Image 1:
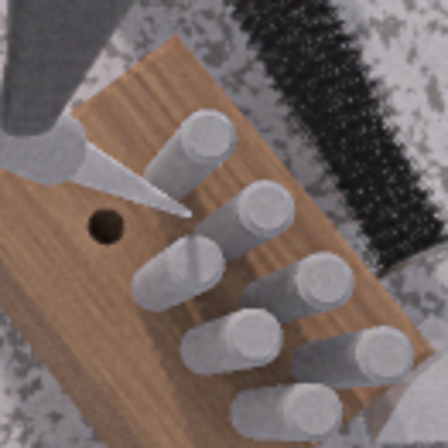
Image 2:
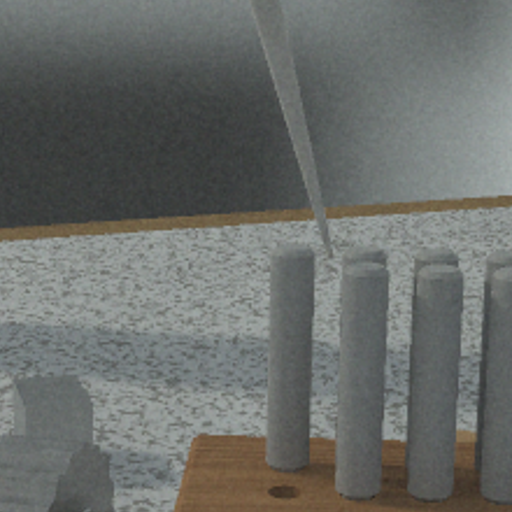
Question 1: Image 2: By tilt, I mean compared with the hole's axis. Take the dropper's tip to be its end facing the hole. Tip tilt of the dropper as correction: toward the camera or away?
As correction, the tip should be tilted 19° toward the camera.
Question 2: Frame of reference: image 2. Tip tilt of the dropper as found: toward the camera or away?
As found, the tip is tilted 19° away from the camera.
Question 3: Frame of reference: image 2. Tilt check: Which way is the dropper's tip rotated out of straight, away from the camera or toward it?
The tip is rotated 19° away from the camera.
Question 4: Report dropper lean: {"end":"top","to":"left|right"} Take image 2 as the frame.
{"end":"top","to":"left"}
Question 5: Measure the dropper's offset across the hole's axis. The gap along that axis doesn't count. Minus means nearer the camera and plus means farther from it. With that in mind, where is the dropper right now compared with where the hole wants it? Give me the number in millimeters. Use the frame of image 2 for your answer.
+3 mm
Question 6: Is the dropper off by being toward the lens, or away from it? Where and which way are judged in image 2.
Away from the lens, 3 mm.
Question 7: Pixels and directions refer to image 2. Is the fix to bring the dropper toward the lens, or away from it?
Toward the lens, 3 mm.
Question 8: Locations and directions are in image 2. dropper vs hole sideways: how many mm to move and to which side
7 mm, left
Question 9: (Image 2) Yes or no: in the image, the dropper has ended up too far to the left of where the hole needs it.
No
